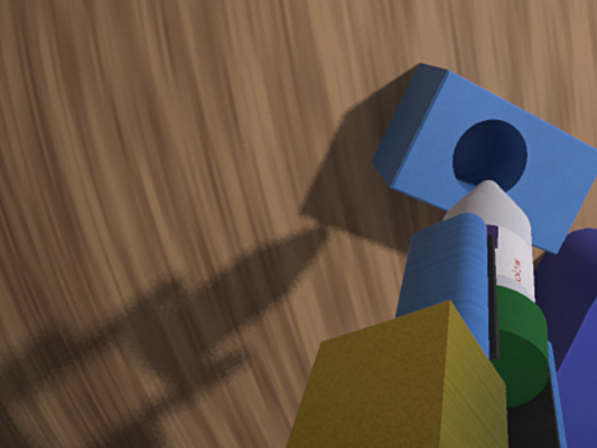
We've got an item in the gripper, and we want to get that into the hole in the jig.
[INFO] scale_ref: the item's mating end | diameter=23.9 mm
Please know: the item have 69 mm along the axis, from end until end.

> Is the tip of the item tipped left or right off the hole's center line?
right
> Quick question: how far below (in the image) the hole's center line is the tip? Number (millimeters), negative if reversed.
4.0
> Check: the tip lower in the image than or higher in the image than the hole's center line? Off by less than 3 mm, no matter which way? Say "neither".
lower
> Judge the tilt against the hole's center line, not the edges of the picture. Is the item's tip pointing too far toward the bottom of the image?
No
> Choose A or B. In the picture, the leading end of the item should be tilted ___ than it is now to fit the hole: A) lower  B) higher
A
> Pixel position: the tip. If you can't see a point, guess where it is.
(488, 188)
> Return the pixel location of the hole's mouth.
(490, 159)
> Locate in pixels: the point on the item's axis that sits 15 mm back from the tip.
(486, 218)
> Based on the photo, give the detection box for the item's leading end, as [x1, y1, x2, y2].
[478, 180, 498, 197]
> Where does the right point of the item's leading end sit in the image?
(498, 189)
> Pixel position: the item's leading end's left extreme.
(478, 187)
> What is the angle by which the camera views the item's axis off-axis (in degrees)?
33°
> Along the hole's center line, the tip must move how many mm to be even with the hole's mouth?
18.8 mm
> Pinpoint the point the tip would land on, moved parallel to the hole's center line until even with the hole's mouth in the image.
(467, 173)
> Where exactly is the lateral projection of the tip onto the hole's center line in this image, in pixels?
(513, 173)
